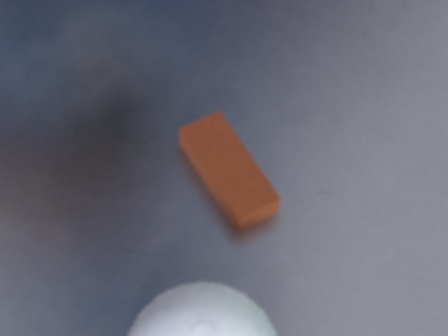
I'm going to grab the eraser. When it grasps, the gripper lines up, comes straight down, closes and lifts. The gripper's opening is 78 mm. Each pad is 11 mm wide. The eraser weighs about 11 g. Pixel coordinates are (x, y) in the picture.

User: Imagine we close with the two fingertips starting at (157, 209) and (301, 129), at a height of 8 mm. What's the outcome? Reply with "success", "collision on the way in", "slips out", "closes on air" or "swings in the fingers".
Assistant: success
